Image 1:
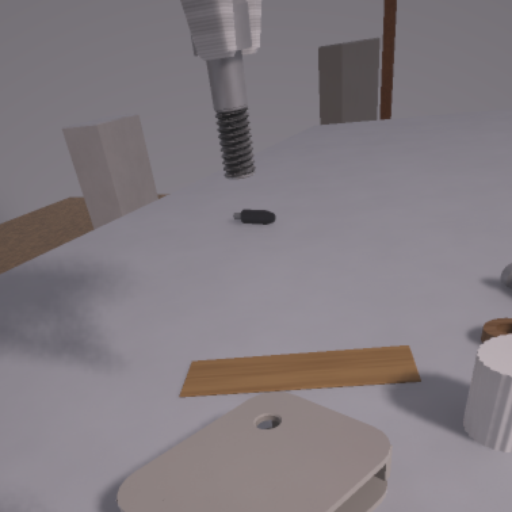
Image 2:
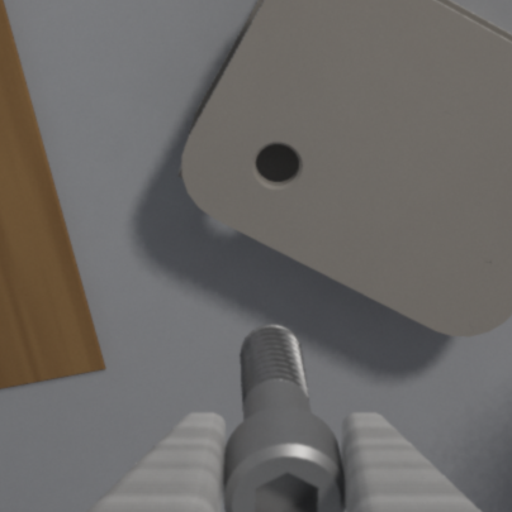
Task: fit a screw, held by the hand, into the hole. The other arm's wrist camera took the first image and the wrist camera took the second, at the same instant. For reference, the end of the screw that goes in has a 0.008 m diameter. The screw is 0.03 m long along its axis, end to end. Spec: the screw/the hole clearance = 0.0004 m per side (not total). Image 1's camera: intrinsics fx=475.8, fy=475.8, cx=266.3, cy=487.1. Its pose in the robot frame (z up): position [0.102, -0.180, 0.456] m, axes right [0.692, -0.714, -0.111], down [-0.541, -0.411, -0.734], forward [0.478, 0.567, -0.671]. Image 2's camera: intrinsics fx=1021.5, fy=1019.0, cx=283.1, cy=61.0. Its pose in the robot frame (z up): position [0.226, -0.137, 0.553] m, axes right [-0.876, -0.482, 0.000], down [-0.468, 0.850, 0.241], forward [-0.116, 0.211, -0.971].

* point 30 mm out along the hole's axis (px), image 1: (256, 339)

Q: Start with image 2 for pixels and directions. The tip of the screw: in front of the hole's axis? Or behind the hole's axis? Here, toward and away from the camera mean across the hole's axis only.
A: in front

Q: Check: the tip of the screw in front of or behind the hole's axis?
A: in front
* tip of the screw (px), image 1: (240, 175)
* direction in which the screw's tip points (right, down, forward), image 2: [-0.06, -0.23, 0.97]
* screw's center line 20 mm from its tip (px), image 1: (225, 67)
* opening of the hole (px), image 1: (267, 421)

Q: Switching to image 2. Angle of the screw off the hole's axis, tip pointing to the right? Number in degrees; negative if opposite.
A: -4
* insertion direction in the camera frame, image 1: [0.11, 0.73, 0.67]
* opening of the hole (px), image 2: (277, 166)
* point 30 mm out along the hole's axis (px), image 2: (276, 226)
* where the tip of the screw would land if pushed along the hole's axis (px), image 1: (271, 420)
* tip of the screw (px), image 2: (270, 350)
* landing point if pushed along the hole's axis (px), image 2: (275, 160)

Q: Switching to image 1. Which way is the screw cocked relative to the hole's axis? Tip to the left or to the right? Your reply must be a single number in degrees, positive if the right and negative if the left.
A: 1
